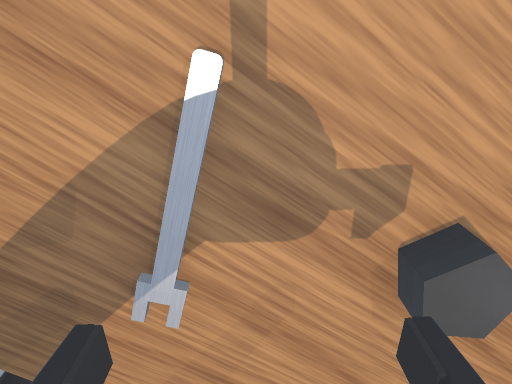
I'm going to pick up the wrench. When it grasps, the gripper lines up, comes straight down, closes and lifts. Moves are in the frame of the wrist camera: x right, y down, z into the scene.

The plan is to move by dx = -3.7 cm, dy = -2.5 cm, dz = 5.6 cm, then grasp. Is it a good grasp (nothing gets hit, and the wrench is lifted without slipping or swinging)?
Yes.

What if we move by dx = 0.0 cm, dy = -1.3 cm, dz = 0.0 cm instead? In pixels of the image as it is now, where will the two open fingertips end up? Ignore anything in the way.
(108, 308) and (399, 301)

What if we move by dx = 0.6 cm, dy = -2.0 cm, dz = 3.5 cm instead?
(157, 265) and (378, 260)
